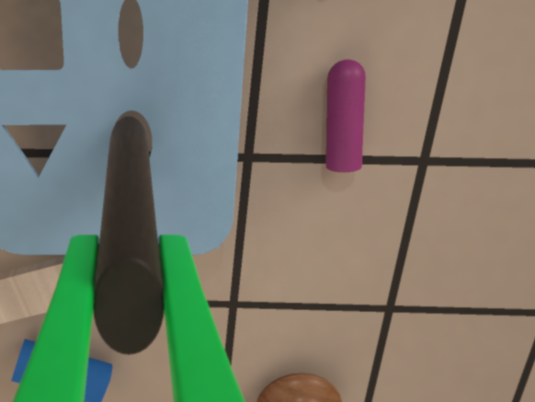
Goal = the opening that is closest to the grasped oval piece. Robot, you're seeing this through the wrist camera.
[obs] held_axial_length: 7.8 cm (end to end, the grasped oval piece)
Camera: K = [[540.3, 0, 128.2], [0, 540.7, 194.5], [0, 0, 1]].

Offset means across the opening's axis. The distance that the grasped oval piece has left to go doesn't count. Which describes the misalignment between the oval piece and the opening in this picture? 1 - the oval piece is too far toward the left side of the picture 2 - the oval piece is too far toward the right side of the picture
1
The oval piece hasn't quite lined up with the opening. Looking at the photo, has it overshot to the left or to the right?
It has overshot to the left.
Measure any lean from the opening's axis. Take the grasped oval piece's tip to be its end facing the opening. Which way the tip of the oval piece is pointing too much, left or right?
It points too much to the left.
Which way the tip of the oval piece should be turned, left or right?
It should be turned to the right.
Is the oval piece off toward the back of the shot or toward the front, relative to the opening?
Toward the back
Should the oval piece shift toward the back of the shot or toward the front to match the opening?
Toward the front
